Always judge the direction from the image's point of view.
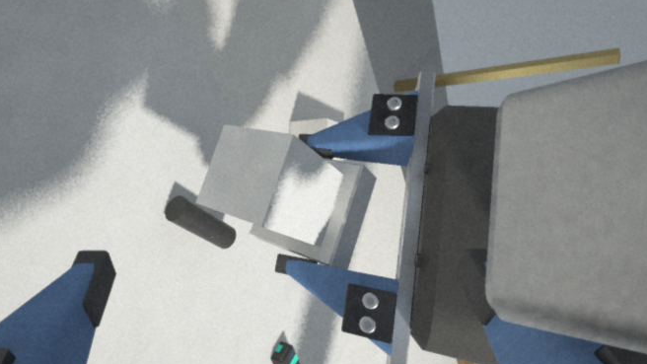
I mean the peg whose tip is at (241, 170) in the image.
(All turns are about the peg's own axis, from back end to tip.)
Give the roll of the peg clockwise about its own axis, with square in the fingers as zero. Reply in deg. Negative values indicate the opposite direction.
10
